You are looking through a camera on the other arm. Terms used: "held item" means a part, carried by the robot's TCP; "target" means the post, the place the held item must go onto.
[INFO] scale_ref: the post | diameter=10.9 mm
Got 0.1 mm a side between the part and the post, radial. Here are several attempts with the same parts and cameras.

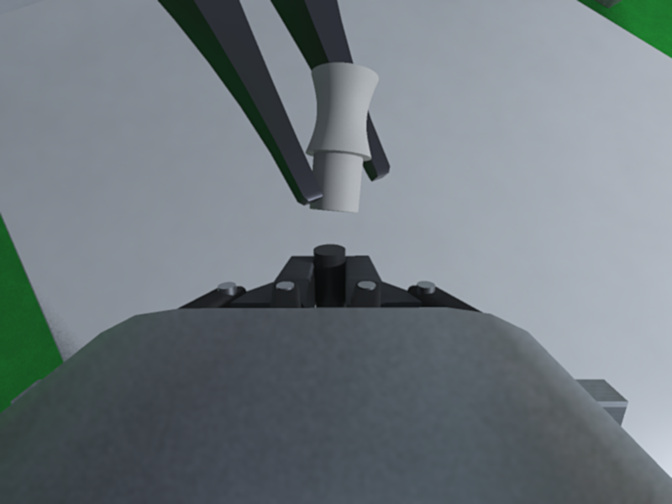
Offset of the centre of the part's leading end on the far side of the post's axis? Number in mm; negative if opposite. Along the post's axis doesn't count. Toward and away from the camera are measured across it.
-1.1

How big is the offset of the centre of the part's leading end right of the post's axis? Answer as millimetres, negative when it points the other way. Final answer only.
1.6

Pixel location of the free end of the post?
(329, 249)

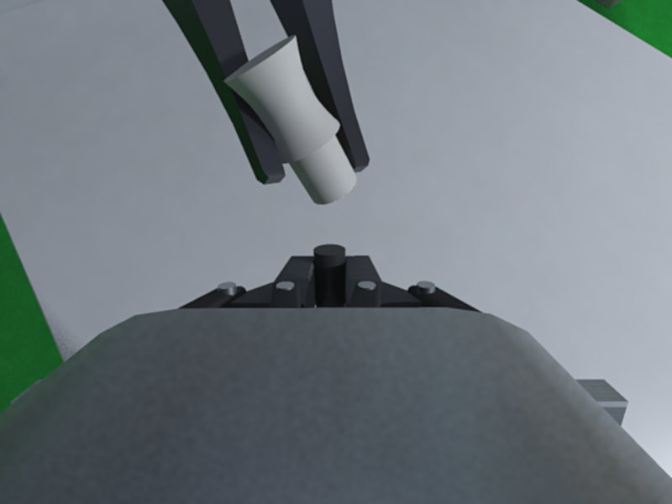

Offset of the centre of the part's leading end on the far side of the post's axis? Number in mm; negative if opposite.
-0.6

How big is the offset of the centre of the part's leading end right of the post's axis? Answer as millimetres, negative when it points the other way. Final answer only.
1.9

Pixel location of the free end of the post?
(329, 249)

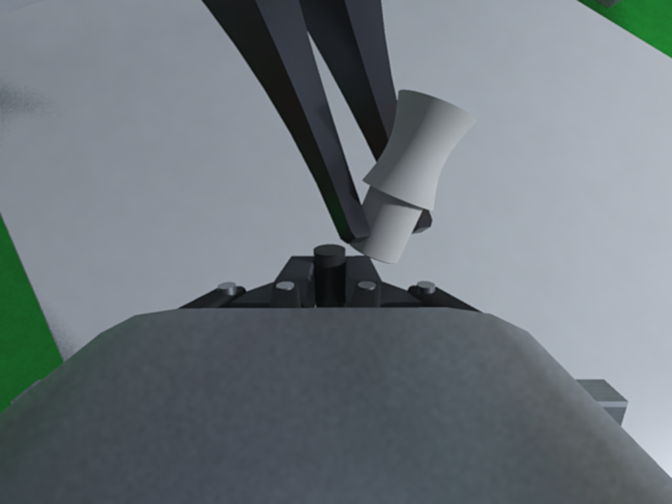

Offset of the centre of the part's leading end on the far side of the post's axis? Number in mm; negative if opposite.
-16.5

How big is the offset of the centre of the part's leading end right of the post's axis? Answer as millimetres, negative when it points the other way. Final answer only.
13.1

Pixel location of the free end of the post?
(329, 249)

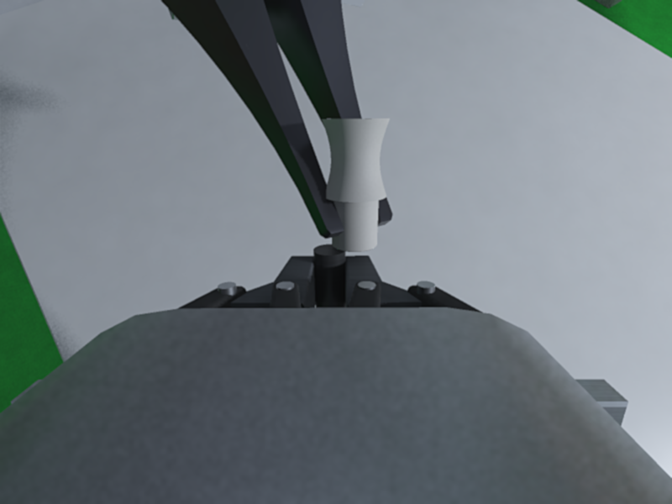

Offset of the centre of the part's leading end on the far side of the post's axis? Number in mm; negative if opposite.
4.5

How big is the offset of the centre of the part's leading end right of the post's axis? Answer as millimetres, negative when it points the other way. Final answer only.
8.5

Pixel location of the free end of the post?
(329, 249)

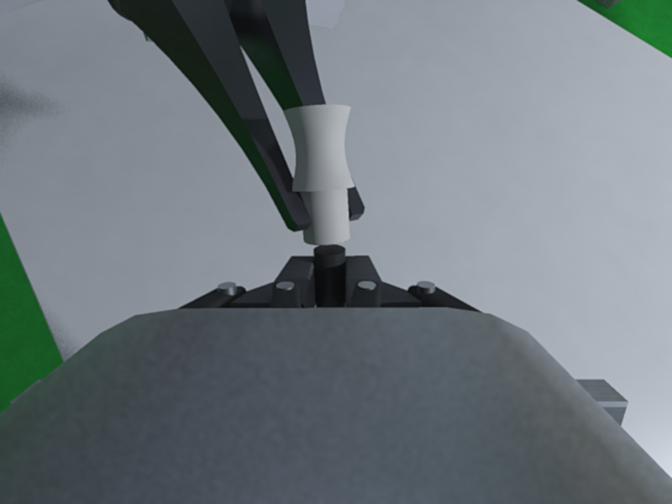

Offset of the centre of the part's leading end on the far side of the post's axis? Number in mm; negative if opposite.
1.3

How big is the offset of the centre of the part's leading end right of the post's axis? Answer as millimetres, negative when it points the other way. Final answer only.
-0.9

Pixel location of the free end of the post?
(329, 249)

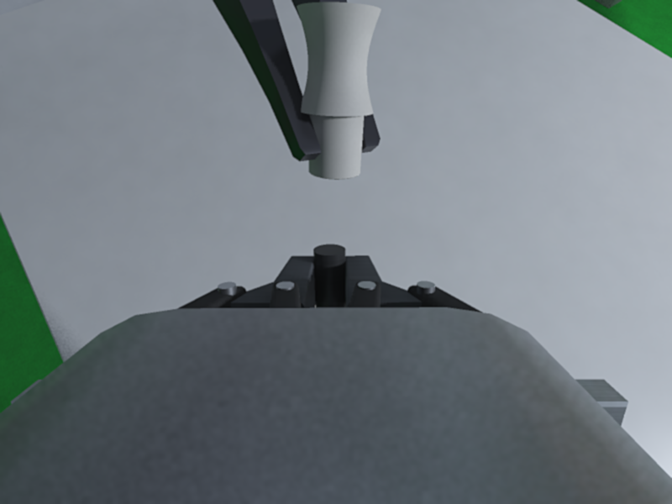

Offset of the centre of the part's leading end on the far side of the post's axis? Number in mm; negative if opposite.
-2.5

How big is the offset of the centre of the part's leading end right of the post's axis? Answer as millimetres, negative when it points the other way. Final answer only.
1.9

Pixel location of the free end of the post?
(329, 249)

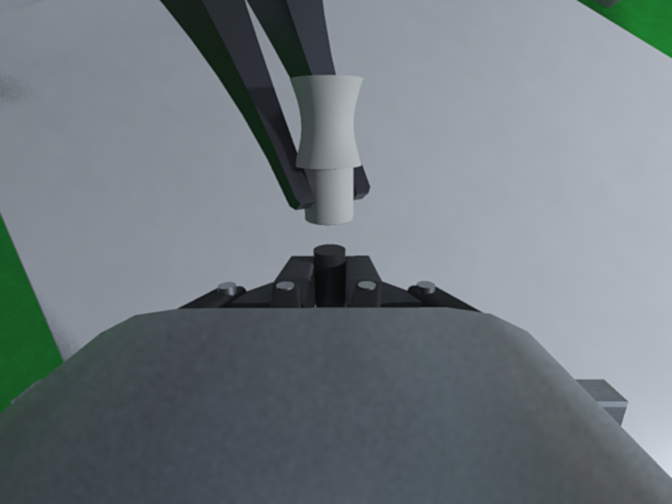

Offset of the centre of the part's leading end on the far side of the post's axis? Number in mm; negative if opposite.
0.0

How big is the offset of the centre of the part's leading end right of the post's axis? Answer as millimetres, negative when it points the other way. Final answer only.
0.0

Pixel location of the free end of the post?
(329, 249)
